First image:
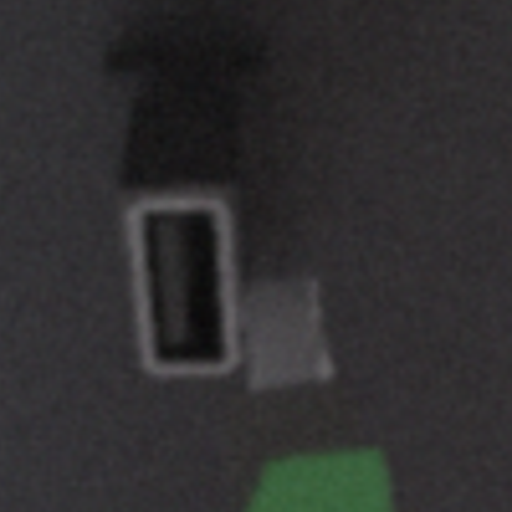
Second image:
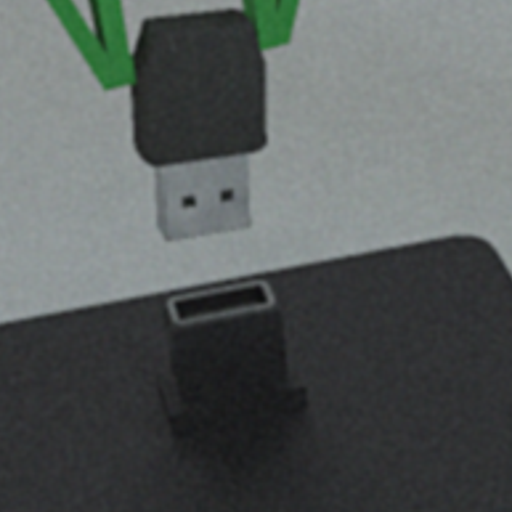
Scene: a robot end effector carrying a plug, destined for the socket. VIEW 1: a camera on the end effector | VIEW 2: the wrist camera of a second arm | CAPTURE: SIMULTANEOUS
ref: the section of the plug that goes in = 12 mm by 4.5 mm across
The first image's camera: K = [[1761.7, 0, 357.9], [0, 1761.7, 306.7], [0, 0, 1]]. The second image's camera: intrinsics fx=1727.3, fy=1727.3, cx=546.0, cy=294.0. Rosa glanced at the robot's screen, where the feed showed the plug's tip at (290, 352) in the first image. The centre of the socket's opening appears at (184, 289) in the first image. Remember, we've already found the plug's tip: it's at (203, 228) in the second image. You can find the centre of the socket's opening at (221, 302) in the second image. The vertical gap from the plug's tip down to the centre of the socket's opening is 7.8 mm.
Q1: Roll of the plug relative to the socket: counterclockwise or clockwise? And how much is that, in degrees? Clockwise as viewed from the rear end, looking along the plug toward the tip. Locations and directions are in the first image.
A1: counterclockwise, 6.6°
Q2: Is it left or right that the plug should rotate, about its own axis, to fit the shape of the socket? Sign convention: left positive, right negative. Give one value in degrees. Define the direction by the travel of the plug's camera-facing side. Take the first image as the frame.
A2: -6.6
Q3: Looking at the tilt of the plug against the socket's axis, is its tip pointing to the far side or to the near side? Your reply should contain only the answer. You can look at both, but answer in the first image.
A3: near side
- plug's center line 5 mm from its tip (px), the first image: (296, 406)
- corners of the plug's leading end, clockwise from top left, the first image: (239, 285), (312, 273), (337, 416), (269, 427)
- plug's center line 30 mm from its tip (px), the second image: (196, 23)
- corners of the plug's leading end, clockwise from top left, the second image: (156, 228), (240, 214), (250, 228), (166, 242)
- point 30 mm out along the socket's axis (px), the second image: (198, 111)
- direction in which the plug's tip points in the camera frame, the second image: [-0.07, 0.86, 0.50]
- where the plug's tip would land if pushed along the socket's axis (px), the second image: (209, 274)
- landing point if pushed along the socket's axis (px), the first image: (290, 284)
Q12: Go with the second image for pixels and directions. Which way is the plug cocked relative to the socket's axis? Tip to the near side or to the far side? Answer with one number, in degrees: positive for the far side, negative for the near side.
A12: -4.6
